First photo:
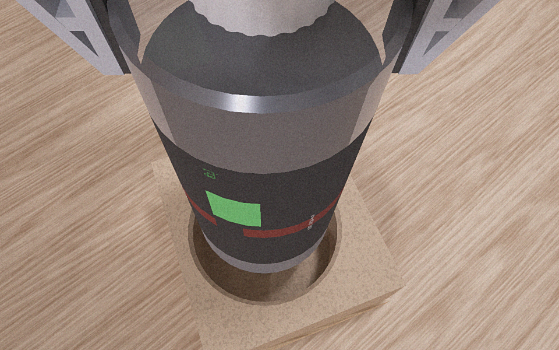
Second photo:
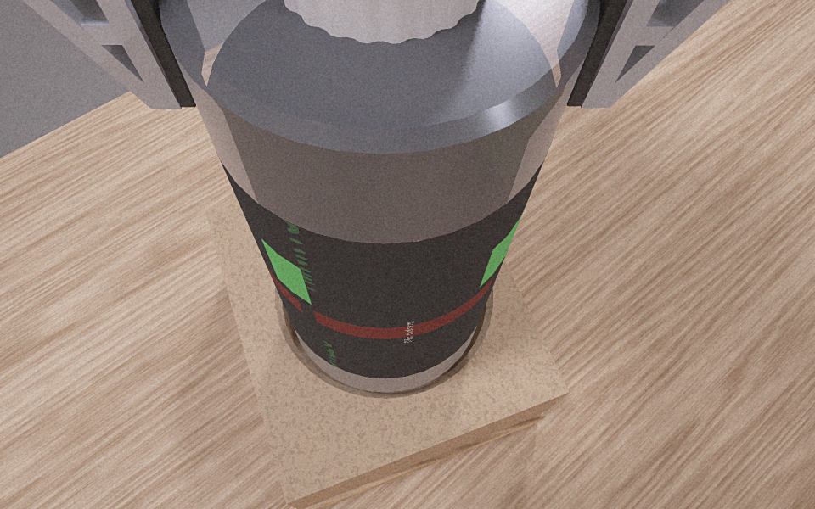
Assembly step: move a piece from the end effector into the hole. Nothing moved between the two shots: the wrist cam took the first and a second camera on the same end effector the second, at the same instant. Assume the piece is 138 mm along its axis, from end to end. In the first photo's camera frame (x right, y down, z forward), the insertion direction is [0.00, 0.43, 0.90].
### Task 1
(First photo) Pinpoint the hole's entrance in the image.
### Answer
(265, 225)
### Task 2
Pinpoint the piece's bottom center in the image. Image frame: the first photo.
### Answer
(264, 209)
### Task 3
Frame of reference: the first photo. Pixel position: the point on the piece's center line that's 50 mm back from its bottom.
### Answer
(264, 159)
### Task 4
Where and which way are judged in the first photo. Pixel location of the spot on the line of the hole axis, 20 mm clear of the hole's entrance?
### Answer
(263, 210)
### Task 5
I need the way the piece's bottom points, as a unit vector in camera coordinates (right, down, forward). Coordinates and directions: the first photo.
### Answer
[-0.03, 0.43, 0.90]
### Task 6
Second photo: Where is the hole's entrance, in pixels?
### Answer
(385, 289)
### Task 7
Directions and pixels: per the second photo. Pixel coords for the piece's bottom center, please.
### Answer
(385, 300)
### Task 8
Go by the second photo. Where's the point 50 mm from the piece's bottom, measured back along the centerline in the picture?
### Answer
(384, 227)
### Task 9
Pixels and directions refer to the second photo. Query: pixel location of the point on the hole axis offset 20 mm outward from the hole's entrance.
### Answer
(386, 264)
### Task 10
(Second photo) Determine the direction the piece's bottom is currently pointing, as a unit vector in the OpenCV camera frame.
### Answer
[-0.03, 0.43, 0.90]
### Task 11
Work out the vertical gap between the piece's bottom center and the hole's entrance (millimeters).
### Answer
5.1 mm
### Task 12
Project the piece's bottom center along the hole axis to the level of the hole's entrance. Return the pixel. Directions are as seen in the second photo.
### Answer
(385, 306)
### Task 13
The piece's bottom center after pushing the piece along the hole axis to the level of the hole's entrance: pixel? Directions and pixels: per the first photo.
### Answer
(264, 213)
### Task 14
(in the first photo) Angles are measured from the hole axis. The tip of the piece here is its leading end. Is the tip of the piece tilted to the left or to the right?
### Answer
The tip is tilted to the left.
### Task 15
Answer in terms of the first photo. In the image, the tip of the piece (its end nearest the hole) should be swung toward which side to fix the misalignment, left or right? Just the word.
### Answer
right
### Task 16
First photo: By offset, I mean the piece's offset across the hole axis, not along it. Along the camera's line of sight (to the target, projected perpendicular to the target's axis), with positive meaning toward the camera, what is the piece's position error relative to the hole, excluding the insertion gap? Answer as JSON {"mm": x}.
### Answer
{"mm": -6.1}
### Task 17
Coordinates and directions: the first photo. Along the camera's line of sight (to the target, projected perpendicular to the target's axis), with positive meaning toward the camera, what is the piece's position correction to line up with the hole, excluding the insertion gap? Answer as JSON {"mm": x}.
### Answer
{"mm": 6.1}
